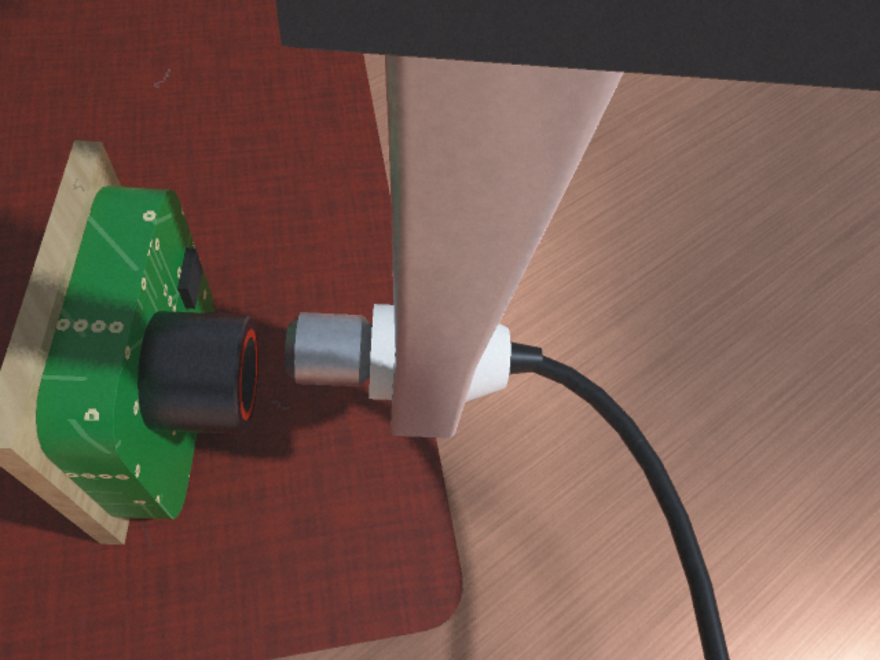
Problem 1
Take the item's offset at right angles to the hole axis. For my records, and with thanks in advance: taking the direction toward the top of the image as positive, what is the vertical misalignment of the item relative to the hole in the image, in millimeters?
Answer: +4.8 mm
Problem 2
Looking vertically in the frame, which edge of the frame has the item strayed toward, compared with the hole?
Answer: The top edge
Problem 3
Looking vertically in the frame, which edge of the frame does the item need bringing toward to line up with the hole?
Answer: The bottom edge
